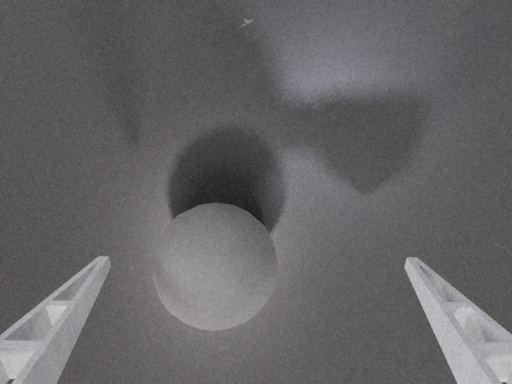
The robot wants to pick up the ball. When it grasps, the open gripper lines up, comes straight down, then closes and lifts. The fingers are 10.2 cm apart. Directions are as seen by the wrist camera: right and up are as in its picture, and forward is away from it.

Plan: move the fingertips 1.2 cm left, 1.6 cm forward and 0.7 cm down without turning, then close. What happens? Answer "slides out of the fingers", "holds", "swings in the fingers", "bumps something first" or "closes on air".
holds

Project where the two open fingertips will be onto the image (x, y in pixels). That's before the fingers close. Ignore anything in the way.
(94, 272) and (358, 273)

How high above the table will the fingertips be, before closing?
3.0 cm
